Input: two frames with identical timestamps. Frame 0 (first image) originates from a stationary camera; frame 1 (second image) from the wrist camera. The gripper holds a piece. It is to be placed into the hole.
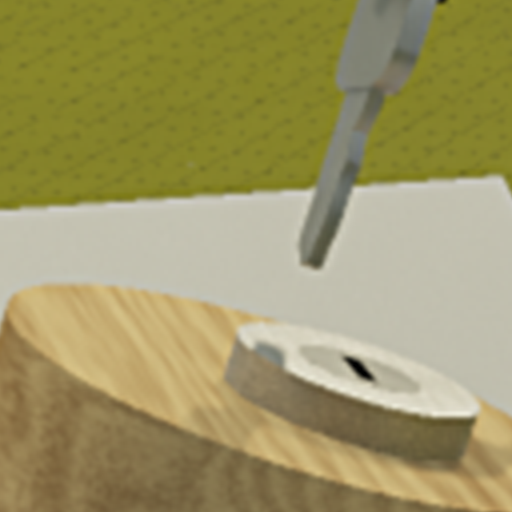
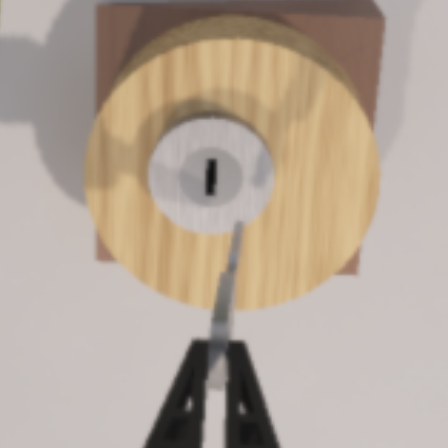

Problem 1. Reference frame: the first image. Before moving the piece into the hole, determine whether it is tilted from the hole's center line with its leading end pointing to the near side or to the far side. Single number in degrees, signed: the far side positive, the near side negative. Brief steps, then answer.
If it were straight, the piece would be seen about 79° from end-on
It's seen about 97° from end-on
Its tail end leans 97 - 79 = 18° to the far side, so its leading end points to the near side
So: -18
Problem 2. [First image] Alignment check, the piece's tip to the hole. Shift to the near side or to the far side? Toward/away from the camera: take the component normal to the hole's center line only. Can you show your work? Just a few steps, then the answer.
The first image: leading end at (310, 266), hole at (359, 369)
The second image: leading end at (239, 224), hole at (211, 177)
Let g be the gap along the axis, d the offset away from the first image's camera, and s the offset to the right in the first image
s ≈ -8.8 mm
In the first image it looks 9.2 mm out along the axis: 0.98 g + 0.21 d = 9.2
In the second image it looks 9.8 mm out along the axis: 0.39 g + 0.89 d - 0.24 s = 9.8
Solving: g = 8.3 mm, d = 5.0 mm
So: Near side
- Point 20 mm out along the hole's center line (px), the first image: (415, 202)
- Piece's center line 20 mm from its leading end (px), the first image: (364, 100)
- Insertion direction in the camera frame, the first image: [-0.31, 0.92, 0.24]
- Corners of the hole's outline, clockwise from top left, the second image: (206, 158), (217, 159), (215, 196), (204, 195)
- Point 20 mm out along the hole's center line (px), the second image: (207, 215)
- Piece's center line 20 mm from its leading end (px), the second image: (228, 291)
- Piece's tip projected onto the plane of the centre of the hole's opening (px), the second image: (239, 208)
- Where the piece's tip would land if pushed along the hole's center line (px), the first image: (287, 335)
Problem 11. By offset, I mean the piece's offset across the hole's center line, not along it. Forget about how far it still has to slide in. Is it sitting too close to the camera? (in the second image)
No
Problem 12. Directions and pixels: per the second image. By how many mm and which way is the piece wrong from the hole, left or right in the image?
6.9 mm right
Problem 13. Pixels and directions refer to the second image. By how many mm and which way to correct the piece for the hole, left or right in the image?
6.9 mm left
